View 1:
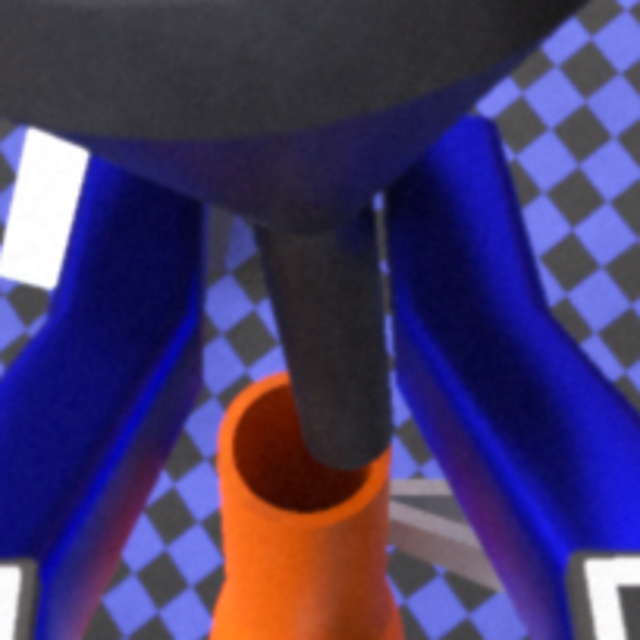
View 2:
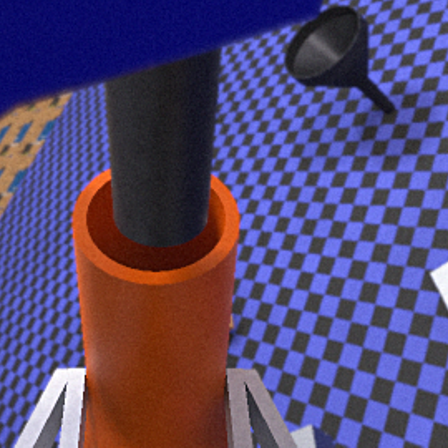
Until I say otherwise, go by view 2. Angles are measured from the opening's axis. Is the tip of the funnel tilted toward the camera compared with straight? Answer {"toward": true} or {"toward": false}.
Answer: {"toward": true}

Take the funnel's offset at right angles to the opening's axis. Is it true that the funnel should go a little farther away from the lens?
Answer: Yes

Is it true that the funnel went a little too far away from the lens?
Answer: No

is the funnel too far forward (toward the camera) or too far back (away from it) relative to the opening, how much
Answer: too far forward, 4.6 mm
